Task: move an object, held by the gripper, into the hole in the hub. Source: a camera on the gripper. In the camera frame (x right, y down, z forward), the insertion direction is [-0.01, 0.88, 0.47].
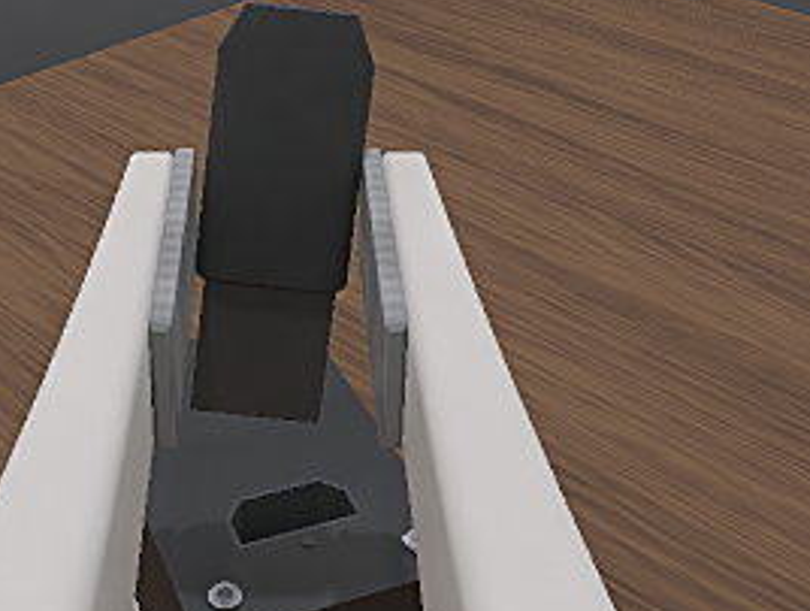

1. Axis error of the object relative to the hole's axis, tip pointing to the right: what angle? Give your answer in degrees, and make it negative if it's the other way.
-6
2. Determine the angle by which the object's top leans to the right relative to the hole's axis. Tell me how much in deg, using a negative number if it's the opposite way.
6
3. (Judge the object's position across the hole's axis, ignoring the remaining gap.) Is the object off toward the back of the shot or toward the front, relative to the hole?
Toward the front
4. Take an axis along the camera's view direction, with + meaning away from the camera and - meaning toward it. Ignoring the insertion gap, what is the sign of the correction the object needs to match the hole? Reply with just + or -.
+
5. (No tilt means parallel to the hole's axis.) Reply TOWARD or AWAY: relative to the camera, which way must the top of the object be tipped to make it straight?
TOWARD
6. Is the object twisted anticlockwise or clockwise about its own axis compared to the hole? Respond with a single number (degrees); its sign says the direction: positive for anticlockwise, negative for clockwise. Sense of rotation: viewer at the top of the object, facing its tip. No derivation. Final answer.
-21
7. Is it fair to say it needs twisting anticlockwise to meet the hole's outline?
Yes
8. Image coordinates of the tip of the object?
(254, 407)
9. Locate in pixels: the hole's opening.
(290, 509)
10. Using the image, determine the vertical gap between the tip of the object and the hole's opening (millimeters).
20 mm
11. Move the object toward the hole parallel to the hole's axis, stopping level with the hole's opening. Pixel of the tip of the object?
(253, 522)
